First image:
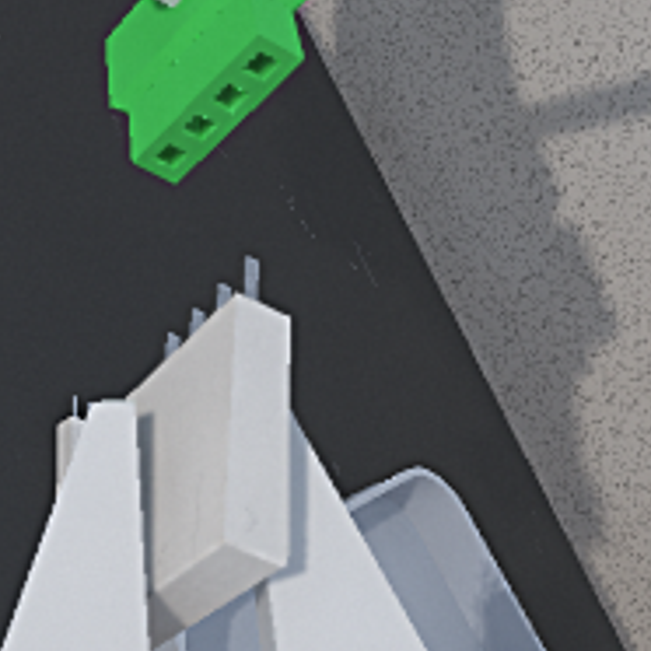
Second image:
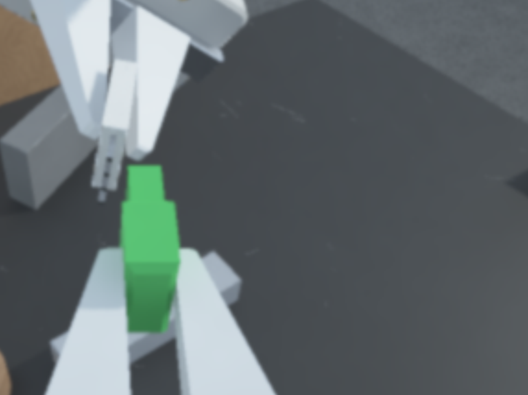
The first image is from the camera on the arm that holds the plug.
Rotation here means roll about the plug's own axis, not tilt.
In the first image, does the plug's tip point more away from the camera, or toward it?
away

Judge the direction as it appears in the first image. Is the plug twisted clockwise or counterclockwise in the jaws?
clockwise

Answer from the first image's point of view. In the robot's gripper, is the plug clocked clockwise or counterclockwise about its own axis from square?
clockwise

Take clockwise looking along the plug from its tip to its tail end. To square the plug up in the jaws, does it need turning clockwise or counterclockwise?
clockwise

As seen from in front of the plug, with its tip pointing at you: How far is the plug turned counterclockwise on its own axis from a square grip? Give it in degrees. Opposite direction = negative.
28.5
